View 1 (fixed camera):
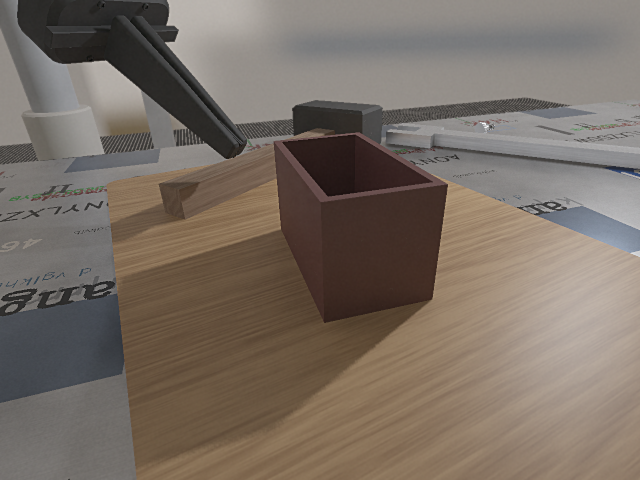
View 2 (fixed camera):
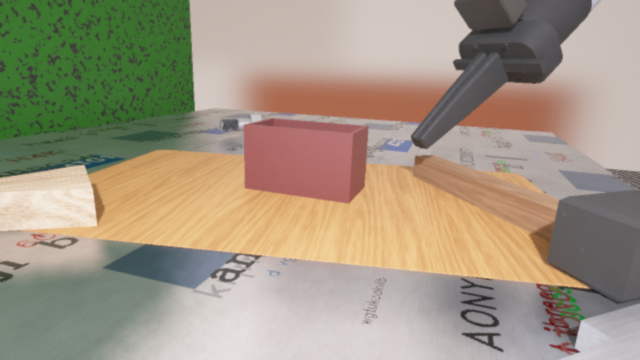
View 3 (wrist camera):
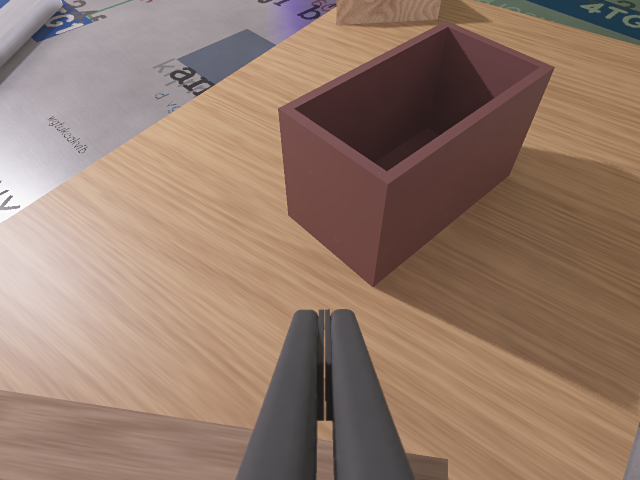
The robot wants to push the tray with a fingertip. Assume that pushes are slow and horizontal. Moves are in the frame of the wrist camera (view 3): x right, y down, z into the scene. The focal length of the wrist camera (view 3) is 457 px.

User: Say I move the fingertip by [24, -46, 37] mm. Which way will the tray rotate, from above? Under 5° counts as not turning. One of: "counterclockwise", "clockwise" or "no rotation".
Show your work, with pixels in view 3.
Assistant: The push goes from [324, 332] to [390, 180].
In view 3, it goes mostly up.
The center of mass is at [410, 154]. Projected to the push's height, it's at [416, 120].
The push's line passes through the center of mass.
Pushing up, through the center of mass, slides it with almost no turn.
Answer: no rotation

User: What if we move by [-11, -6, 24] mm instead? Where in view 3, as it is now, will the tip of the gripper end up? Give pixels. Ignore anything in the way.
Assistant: [289, 298]

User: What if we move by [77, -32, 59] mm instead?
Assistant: [516, 223]

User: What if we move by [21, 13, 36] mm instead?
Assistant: [384, 348]

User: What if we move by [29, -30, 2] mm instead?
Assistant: [430, 221]

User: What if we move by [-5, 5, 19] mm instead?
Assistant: [309, 334]
